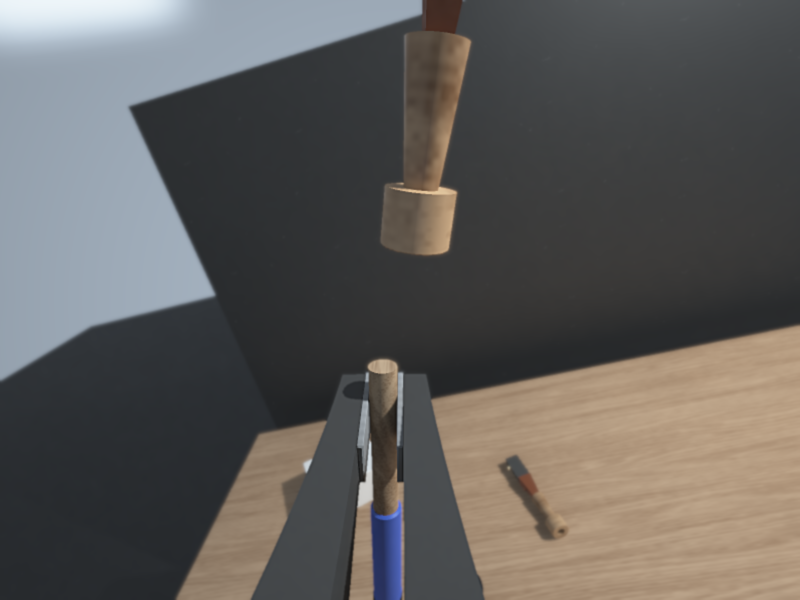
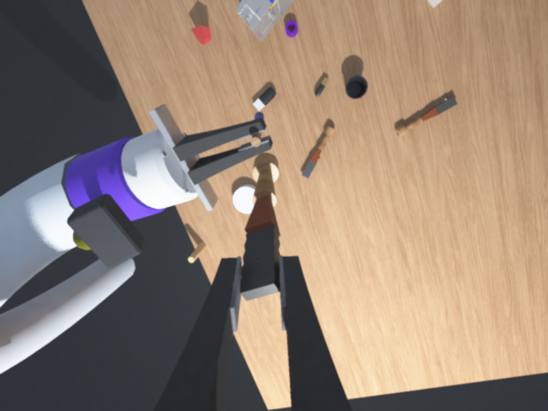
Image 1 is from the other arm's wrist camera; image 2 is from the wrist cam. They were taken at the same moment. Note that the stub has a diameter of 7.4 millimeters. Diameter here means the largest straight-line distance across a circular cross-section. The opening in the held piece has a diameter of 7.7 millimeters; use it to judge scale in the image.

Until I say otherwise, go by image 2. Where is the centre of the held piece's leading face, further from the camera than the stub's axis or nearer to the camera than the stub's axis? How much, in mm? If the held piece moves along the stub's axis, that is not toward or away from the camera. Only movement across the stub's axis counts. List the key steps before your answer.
Image 2: leading end at (266, 163), stub at (255, 142)
Image 1: leading end at (414, 245), stub at (382, 366)
Let g be the gap along the axis, d the offset away from image 2's camera, and s the offset to the right in image 2
s ≈ 8.6 mm
In image 2 it looks 12.7 mm out along the axis: 0.3 g + 0.95 d - 0.06 s = 12.7
In image 1 it looks 28.5 mm out along the axis: 0.88 g - 0.24 d + 0.41 s = 28.5
Solving: g = 29.6 mm, d = 4.6 mm
Answer: further, 4.6 mm
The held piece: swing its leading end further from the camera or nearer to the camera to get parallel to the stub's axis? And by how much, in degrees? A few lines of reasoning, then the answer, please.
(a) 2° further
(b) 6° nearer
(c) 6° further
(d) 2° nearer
If it were straight, the held piece would be seen about 22° from end-on
It's seen about 28° from end-on
Its rear end leans 28 - 22 = 6° further from the camera, so its leading end points nearer to the camera
Answer: c
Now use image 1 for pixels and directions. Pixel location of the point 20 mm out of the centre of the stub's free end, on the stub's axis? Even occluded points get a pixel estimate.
(381, 290)
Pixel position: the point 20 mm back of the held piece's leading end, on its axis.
(424, 158)
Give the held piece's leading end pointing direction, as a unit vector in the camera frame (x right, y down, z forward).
[-0.10, 0.92, 0.38]
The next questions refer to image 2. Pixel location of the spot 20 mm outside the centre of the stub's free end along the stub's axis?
(254, 151)
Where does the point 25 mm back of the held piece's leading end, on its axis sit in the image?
(265, 183)
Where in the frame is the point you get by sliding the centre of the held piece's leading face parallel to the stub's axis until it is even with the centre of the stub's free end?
(266, 149)
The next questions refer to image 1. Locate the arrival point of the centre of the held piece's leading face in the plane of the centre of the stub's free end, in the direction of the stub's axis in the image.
(413, 355)
